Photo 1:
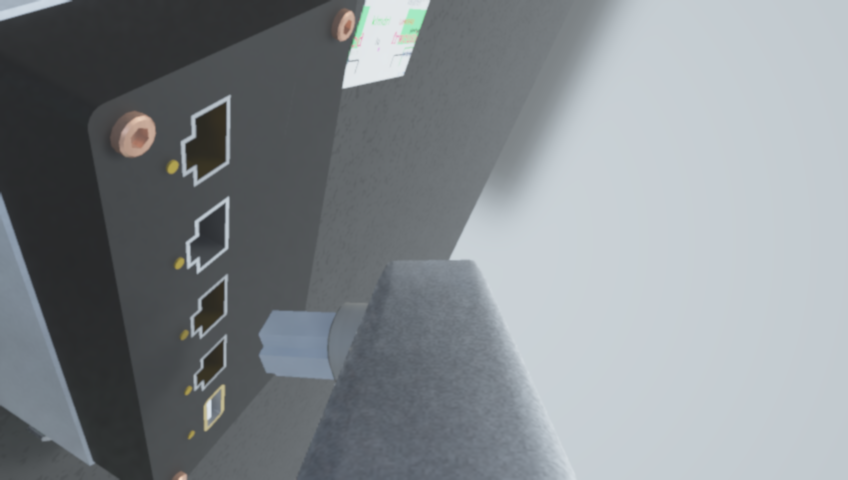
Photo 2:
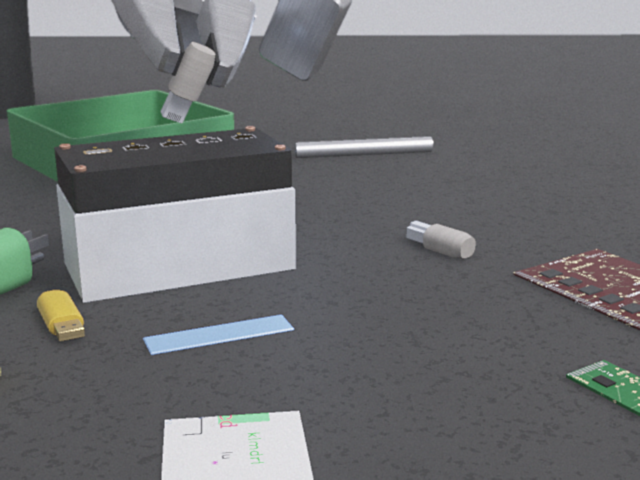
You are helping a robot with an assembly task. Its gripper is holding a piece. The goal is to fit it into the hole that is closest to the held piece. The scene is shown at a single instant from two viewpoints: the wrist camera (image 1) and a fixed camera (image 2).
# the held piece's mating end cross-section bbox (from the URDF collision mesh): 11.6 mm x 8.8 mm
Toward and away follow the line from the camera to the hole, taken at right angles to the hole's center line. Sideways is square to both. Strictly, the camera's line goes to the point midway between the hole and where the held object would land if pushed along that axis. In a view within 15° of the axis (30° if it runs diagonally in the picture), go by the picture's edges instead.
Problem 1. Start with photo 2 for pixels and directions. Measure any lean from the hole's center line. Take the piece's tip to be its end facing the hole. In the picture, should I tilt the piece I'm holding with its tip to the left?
No
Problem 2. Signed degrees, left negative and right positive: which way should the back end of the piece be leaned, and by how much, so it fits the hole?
-26°
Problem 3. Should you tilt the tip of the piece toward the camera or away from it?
toward
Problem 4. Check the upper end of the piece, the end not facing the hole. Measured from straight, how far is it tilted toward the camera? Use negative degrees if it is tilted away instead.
9°
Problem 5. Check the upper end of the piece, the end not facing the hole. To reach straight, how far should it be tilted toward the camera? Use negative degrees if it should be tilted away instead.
-9°
